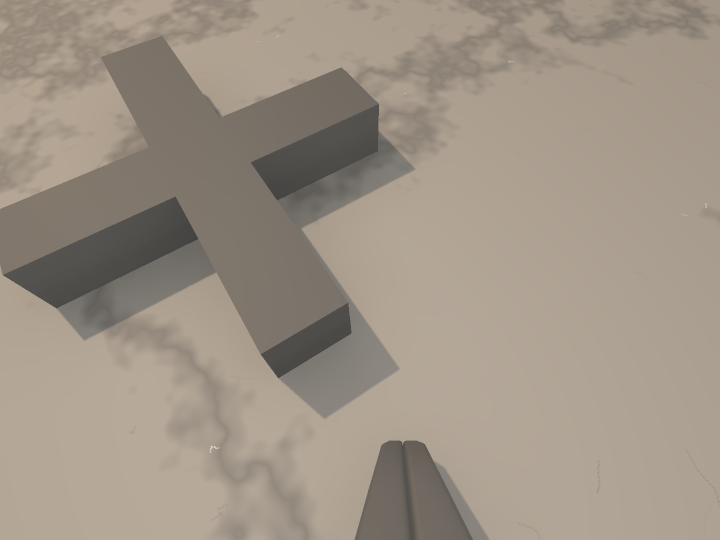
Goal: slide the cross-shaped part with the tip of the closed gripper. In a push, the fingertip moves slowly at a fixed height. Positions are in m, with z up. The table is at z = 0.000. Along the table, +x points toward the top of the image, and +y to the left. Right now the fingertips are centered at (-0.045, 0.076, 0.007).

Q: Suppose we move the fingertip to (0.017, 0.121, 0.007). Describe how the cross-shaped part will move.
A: It slides along with almost no turn.

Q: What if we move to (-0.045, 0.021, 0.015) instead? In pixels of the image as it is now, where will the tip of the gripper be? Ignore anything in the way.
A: (602, 444)

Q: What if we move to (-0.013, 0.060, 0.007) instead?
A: (443, 345)
